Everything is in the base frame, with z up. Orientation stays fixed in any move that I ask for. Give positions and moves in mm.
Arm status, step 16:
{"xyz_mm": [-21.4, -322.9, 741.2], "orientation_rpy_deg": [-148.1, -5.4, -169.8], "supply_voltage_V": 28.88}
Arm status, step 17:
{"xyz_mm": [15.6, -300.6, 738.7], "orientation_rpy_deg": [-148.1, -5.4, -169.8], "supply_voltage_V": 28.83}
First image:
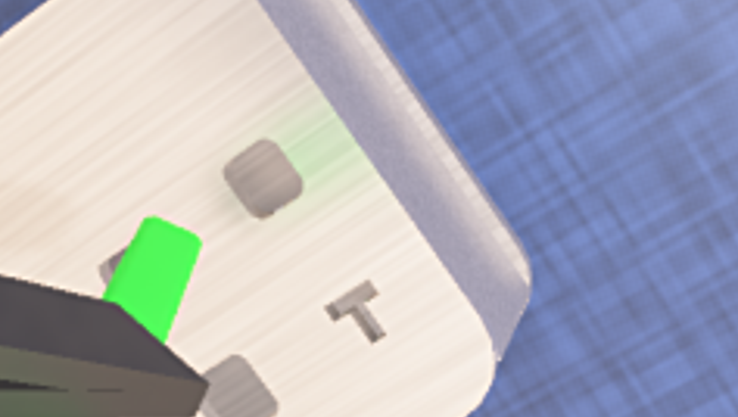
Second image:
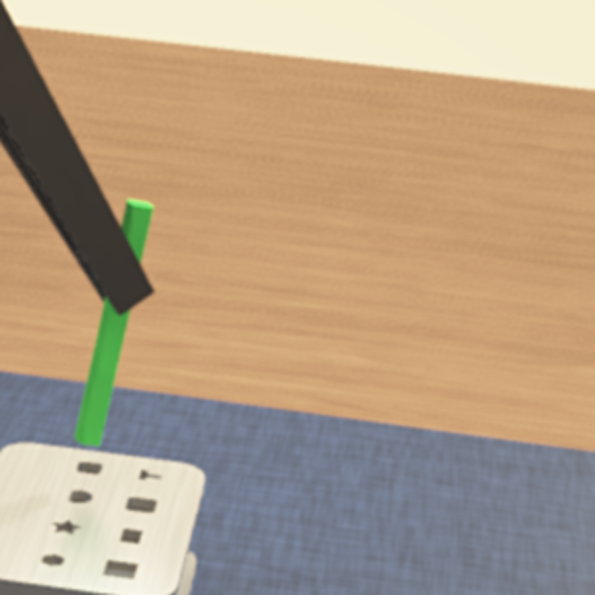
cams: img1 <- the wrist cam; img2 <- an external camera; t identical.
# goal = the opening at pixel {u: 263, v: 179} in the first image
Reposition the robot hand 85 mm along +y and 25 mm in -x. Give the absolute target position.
[-9.4, -215.6, 738.7]
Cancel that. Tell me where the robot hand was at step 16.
[-21.4, -322.9, 741.2]
